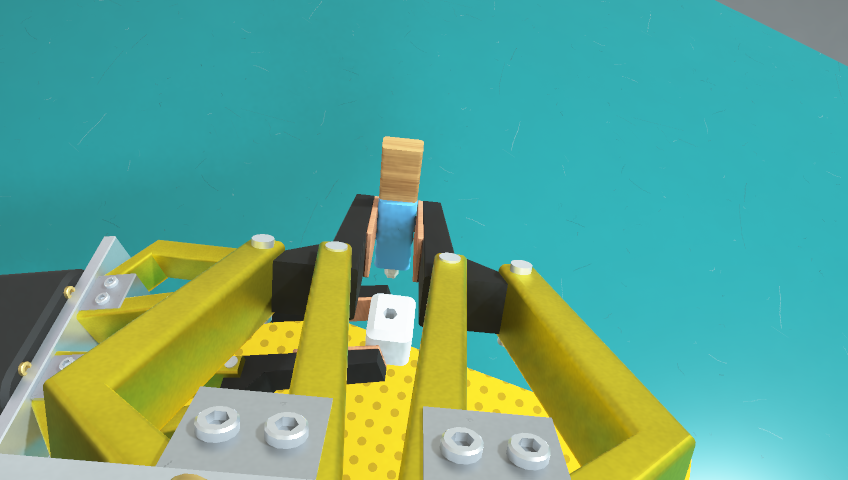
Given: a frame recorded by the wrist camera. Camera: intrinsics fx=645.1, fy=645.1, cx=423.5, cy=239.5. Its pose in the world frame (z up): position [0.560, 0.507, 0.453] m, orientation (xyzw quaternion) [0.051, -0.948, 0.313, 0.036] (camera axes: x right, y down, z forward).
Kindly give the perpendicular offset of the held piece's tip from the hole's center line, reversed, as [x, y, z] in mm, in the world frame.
[-0.9, -2.0, -0.3]
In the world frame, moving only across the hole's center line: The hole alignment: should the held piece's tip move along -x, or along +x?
-x
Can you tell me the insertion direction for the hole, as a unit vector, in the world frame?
[-0.01, 0.13, -0.99]
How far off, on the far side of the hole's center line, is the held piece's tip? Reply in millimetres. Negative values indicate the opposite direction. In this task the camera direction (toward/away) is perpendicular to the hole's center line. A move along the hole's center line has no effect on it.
-2.0
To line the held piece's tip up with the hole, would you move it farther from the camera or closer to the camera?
Farther
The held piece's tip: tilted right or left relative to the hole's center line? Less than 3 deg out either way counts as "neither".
neither
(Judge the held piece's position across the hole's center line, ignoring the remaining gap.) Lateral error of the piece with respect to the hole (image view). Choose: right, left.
Left
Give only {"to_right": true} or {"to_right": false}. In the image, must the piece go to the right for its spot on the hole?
{"to_right": true}
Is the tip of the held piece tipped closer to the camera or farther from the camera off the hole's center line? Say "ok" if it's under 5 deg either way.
ok
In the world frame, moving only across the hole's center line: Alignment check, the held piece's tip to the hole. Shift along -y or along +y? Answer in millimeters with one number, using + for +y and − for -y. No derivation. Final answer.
-2.0
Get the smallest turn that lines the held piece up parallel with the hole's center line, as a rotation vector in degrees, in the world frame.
[0, 0, 0]
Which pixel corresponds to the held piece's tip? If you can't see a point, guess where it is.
x=391, y=273
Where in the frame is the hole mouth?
x=390, y=313
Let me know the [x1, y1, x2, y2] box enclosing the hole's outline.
[383, 308, 397, 319]
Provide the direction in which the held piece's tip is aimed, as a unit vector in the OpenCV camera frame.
[-0.10, 0.68, 0.72]
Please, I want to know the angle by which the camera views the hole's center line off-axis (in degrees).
37.2
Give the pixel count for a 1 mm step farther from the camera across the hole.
2.4
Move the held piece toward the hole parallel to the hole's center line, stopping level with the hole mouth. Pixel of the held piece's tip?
x=386, y=318
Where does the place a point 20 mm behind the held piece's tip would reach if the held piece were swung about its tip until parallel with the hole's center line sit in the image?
x=396, y=227
